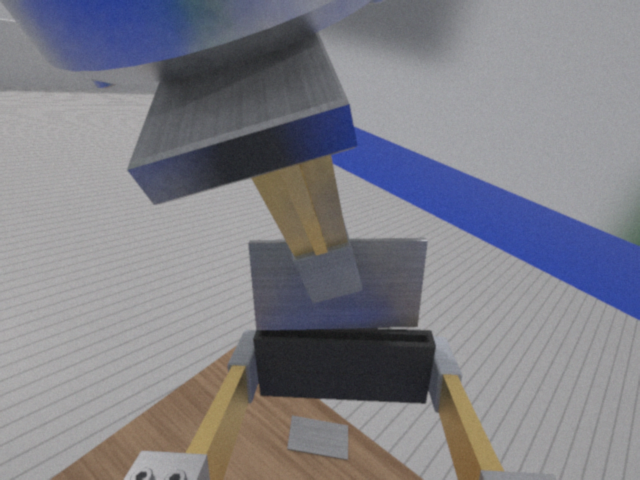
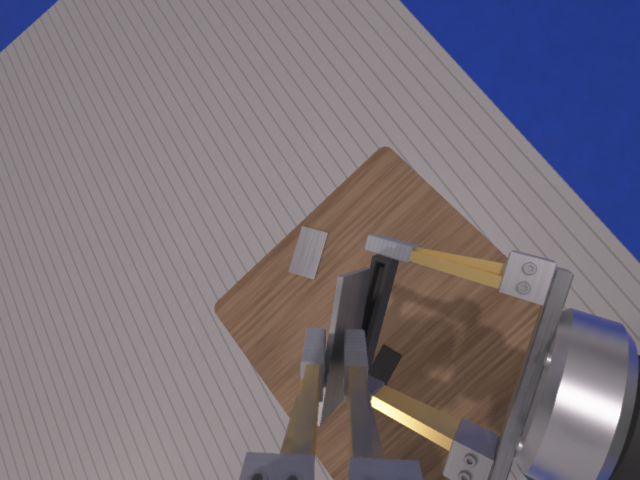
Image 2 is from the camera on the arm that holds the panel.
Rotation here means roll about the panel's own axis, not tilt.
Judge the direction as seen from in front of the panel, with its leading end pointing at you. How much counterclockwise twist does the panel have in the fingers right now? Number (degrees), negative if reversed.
8

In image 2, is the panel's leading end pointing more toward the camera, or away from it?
away
